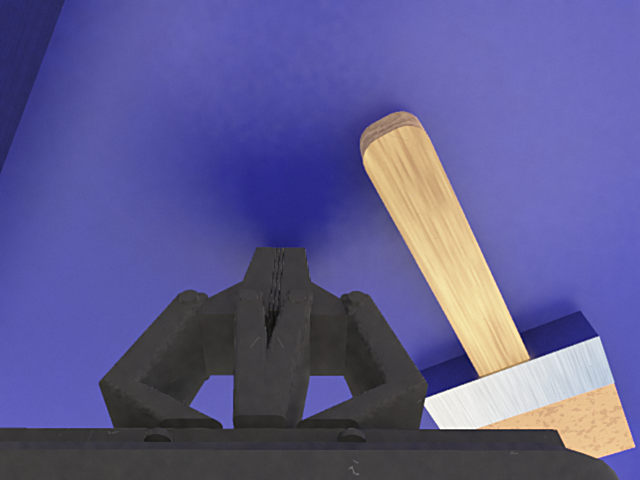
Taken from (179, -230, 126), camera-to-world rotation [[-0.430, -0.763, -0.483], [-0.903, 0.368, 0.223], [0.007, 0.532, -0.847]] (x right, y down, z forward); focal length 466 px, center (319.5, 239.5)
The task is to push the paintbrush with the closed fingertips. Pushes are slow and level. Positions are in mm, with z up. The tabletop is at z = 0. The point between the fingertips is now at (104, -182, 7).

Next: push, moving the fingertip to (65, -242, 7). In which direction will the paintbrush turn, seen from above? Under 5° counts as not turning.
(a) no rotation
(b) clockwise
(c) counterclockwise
b

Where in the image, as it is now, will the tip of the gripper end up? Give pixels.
(500, 299)

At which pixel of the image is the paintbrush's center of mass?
(505, 368)
